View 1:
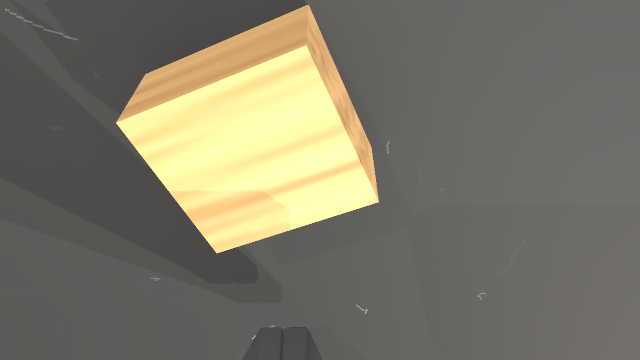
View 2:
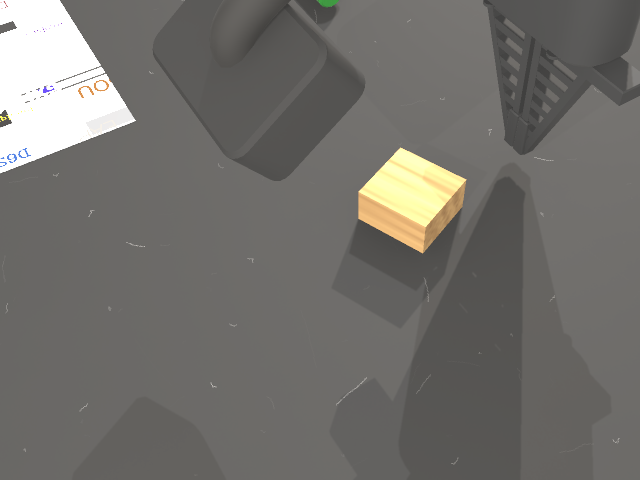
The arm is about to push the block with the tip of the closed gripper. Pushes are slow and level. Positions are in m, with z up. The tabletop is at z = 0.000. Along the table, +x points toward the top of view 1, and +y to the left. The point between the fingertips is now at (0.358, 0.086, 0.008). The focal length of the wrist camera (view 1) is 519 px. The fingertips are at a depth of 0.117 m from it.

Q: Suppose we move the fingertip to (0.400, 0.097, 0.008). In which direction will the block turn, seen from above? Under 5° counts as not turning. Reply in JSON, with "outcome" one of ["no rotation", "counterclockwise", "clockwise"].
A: {"outcome": "clockwise"}

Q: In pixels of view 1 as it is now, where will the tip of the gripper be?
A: (213, 192)

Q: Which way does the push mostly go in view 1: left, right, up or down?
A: up
